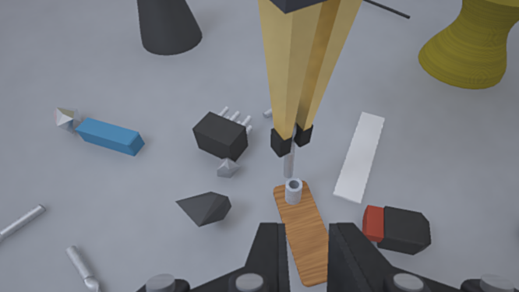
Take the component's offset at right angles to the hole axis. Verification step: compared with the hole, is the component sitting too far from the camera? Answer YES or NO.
YES
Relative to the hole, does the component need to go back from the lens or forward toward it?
Forward toward the lens, 7.1 mm.
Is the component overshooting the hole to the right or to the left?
left
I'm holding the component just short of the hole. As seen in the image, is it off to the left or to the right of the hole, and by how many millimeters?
To the left, 4.8 mm
